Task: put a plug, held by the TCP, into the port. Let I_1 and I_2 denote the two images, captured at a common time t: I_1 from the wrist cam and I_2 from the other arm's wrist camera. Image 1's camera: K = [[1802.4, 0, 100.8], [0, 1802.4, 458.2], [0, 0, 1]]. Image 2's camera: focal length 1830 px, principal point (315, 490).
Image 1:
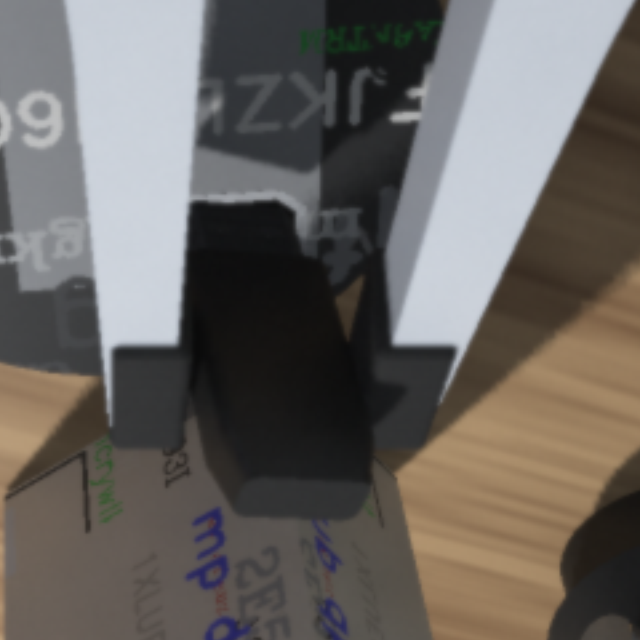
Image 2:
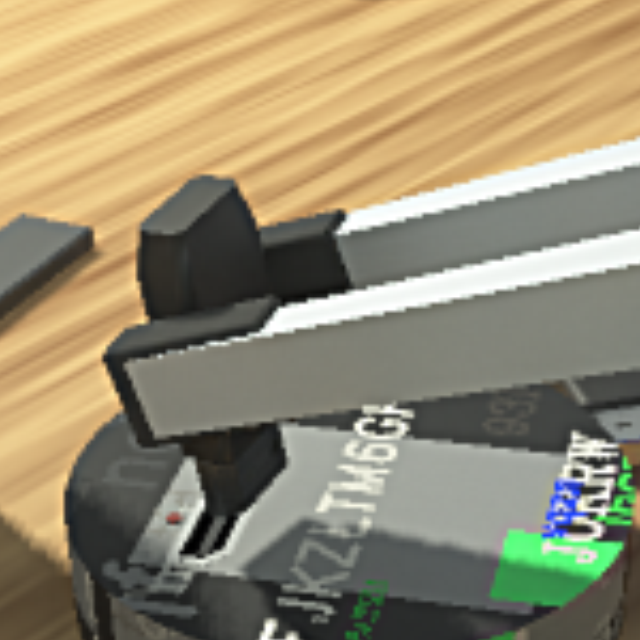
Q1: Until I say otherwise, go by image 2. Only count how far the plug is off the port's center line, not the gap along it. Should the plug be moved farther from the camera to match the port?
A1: Yes
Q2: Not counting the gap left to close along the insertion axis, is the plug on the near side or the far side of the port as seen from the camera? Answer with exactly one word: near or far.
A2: near
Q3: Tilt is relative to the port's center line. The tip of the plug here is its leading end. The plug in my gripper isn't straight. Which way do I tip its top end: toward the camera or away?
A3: Away from the camera.
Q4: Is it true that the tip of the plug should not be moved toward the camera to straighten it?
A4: No
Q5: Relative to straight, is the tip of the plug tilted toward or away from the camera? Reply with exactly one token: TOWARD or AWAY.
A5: AWAY
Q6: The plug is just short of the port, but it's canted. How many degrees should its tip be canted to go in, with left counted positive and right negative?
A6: +8.2°
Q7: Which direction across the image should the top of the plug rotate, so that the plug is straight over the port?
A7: Right
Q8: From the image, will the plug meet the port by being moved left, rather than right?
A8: Yes
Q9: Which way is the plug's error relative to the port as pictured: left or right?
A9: Right
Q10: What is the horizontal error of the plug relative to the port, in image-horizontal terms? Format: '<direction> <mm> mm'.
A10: right 5 mm
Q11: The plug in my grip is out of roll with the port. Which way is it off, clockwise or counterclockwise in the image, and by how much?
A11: Clockwise, by 16.0°.
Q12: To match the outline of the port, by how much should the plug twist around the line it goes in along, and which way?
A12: Anticlockwise, 16.0°.
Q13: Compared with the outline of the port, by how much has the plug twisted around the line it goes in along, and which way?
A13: Clockwise, 16.0°.
